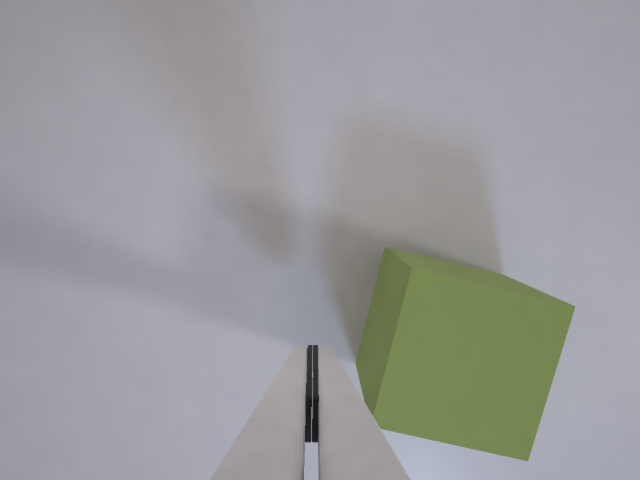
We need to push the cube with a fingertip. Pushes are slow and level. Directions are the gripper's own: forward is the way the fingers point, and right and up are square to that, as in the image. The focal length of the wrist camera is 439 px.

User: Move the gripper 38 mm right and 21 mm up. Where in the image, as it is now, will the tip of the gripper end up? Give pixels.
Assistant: [421, 305]

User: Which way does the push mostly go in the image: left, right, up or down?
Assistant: right

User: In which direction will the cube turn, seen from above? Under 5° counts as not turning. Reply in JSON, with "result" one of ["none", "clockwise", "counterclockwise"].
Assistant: {"result": "clockwise"}
